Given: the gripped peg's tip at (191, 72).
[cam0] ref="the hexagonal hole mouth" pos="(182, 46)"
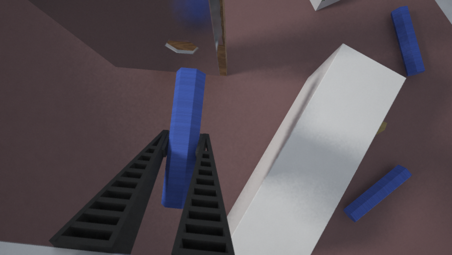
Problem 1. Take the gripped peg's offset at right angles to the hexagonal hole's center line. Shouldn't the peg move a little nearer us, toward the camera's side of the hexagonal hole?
No
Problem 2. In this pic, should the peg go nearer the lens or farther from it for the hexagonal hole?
Farther
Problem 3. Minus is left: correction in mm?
-7 mm
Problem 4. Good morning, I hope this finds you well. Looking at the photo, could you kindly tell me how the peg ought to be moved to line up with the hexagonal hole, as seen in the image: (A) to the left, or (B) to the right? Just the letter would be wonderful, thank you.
A
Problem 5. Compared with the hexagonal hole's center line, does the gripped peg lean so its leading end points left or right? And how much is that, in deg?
0 degrees
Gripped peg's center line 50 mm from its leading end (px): (181, 159)
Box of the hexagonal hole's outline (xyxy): [166, 39, 197, 53]
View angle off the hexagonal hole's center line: 66 degrees
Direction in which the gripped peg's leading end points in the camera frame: [0.09, -0.99, 0.10]
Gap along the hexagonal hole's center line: 16 mm
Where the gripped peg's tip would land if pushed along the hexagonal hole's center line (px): (194, 46)
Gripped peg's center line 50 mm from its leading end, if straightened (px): (181, 158)
